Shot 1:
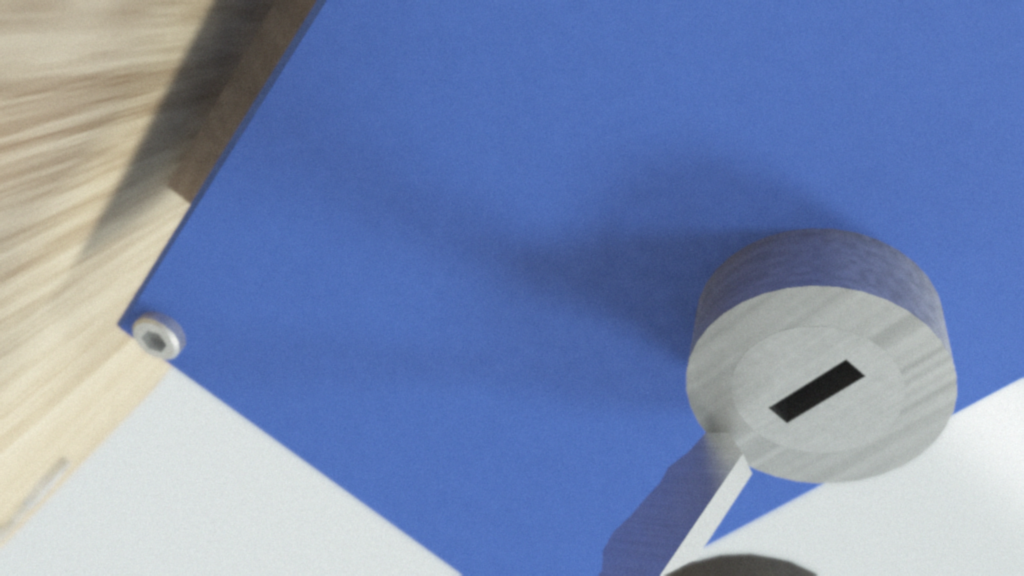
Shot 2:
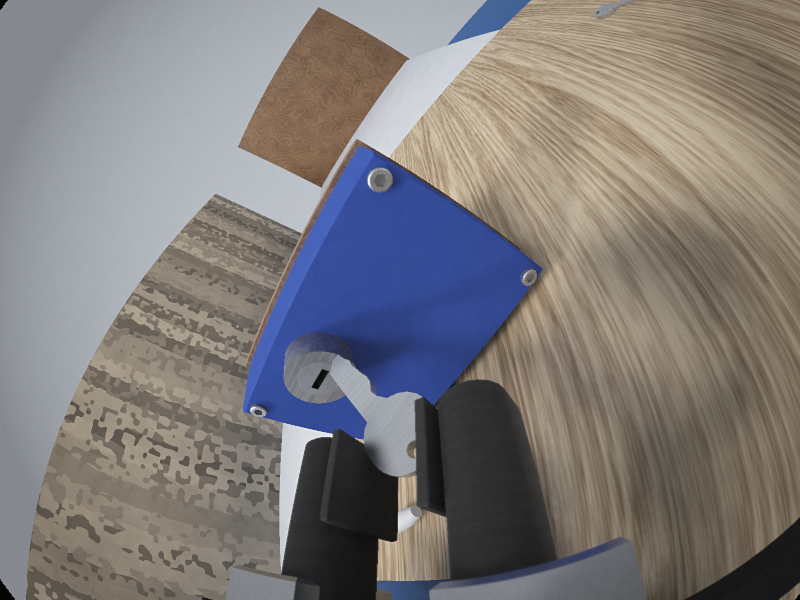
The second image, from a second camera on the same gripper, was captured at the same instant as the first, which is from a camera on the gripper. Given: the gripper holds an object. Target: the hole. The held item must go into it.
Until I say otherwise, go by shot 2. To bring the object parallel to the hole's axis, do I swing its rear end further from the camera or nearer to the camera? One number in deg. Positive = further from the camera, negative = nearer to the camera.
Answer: 6
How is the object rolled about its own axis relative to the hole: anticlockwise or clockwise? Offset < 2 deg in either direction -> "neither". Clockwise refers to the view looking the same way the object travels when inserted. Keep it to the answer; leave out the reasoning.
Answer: Clockwise
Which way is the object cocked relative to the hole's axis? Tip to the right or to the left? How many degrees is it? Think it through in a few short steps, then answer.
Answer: Tip at (337, 359)
30 mm back along its center line: (395, 425)
If it were straight, that would be at (351, 446)
The difference has a component of 46.0 px to the right
At about 4.45 px/mm, that's 46.0 / 4.45 = 10.3 mm
Its rear end leans asin(10.3 / 30) = 20° that way, so its tip points to the left
Answer: Left, 20 deg
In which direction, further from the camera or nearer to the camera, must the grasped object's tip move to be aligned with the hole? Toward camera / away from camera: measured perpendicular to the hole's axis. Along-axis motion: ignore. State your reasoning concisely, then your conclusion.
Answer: Shot 2: tip at (337, 359), hole at (319, 379)
Shot 1: tip at (721, 442), hole at (815, 392)
Let g be the gap along the axis, d the offset away from shot 2's camera, and s the offset to the right in shot 2
s ≈ 5.9 mm
In shot 2 it looks -5.7 mm out along the axis: 0.71 g + 0.71 d - 0.03 s = -5.7
In shot 1 it looks 4.9 mm out along the axis: 0.65 g - 0.71 d - 0.27 s = 4.9
Solving: g = 0.7 mm, d = -8.5 mm
Answer: Further
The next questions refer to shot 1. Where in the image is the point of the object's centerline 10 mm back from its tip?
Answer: (671, 512)
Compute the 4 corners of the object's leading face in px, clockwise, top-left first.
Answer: (705, 432), (728, 433), (737, 452), (713, 451)
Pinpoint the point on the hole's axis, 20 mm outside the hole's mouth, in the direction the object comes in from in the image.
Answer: (818, 574)
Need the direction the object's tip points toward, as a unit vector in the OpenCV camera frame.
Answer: [0.59, -0.50, 0.64]
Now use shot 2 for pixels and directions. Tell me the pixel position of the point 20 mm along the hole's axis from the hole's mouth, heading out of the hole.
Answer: (324, 431)
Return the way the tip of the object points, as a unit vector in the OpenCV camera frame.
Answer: [-0.58, -0.35, 0.73]
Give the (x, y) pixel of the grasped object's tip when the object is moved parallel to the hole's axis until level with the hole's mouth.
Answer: (337, 357)
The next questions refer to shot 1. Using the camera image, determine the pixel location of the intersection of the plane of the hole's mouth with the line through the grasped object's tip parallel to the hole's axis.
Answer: (721, 437)
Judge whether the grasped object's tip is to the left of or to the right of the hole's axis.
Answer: Left
